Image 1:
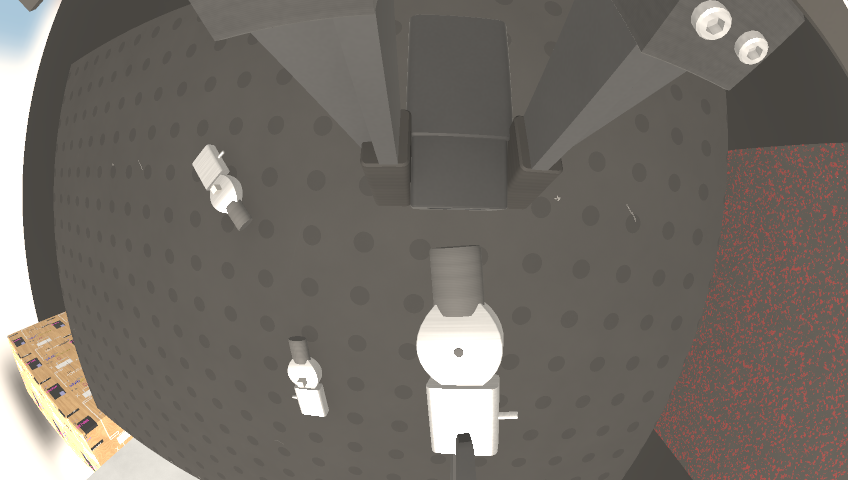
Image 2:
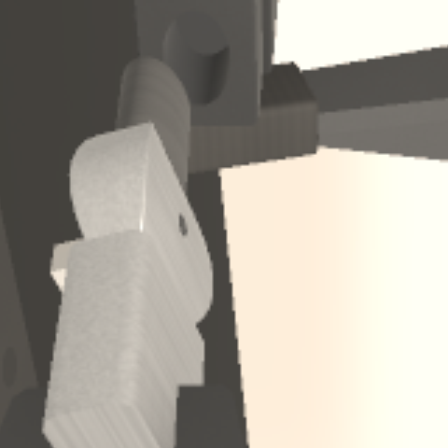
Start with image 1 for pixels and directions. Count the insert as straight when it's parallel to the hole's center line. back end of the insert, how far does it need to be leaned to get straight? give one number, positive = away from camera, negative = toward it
+2°

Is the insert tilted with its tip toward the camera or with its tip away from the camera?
It's tilted 2° with its tip away from the camera.

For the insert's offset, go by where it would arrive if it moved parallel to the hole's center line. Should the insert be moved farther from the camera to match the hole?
No

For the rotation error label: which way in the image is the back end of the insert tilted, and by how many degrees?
Right, 6°

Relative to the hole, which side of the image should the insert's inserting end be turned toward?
Right
